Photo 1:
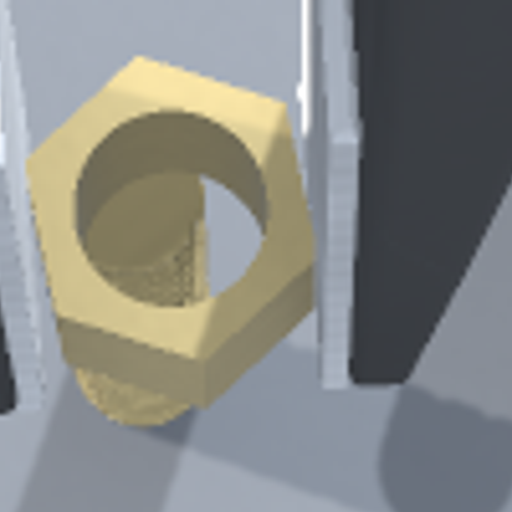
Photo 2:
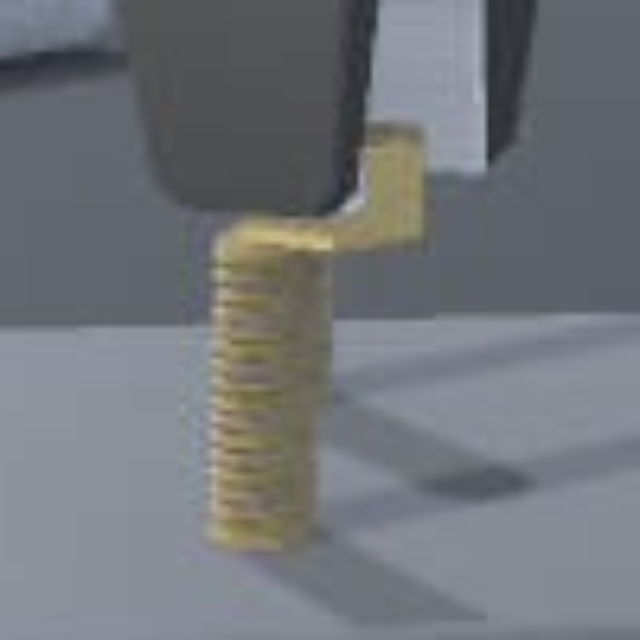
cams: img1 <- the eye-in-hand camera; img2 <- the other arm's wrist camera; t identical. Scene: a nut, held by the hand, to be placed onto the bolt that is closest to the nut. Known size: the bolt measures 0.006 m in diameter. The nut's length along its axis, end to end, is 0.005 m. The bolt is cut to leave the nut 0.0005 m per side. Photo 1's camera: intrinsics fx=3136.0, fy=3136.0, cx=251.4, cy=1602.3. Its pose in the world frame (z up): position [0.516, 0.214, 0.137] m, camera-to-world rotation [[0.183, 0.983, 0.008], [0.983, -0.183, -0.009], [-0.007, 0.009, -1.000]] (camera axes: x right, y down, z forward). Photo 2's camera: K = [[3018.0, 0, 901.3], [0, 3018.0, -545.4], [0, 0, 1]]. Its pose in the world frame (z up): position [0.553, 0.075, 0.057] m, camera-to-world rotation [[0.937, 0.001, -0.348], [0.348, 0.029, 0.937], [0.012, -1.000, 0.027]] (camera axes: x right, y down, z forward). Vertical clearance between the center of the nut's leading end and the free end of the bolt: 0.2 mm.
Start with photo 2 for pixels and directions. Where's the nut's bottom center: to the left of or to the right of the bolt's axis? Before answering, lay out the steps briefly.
Bottom at (330, 230), bolt at (268, 235)
Gap along the axis ≈ 0.2 mm
Pushed straight on, it lands at (330, 235)
Its miss has a component of 61.8 px to the right
Scale that way ≈ 18.82 px/mm
Offset = 61.8 / 18.82 = 3.3 mm
Answer: right
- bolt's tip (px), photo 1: (125, 195)
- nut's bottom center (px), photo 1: (174, 266)
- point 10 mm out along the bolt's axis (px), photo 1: (111, 67)
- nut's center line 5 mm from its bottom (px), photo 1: (170, 210)
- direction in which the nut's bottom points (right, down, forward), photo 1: [0.00, -0.02, 1.00]
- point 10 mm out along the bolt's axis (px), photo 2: (271, 49)
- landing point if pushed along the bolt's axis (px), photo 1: (174, 268)
